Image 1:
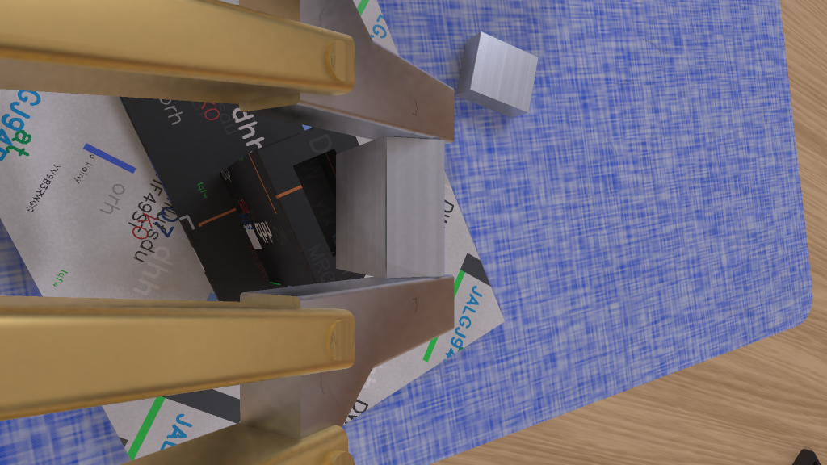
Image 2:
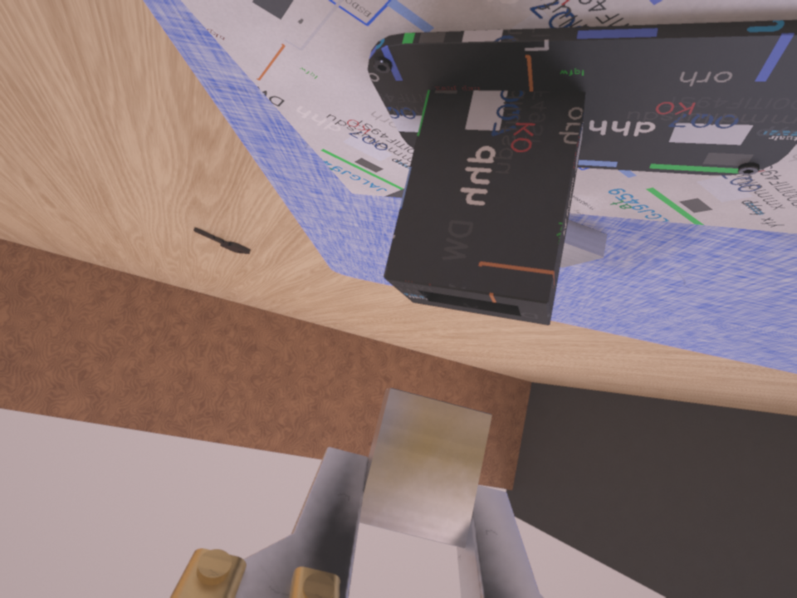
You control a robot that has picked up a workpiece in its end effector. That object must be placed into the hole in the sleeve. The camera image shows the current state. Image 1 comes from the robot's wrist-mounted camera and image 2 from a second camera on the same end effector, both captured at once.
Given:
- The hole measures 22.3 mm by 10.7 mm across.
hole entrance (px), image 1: (333, 202)
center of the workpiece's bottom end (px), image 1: (360, 211)
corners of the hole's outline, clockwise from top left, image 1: (292, 165), (334, 148), (372, 237), (333, 257)
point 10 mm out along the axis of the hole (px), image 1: (349, 199)
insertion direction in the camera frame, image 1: [-0.46, 0.02, 0.89]
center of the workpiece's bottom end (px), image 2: (436, 400)
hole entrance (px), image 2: (469, 303)
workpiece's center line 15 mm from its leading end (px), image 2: (420, 473)
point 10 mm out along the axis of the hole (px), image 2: (461, 346)
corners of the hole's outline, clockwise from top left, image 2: (417, 290), (518, 305), (521, 316), (428, 301)
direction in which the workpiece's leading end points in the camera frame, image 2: [0.25, -0.94, 0.23]
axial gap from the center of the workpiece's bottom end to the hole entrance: 23 mm
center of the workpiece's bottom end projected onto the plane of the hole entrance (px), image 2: (458, 298)
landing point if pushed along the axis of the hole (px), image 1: (322, 217)

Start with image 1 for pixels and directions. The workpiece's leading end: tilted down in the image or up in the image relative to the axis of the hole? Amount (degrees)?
1° up

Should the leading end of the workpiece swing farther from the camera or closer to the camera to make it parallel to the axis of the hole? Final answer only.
closer

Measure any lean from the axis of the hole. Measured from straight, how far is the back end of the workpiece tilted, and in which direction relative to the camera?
3°, toward the camera

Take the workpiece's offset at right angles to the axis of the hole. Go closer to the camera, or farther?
Farther.

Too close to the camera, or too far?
Too close.

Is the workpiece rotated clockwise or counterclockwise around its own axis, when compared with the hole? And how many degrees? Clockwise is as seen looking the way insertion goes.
24° clockwise
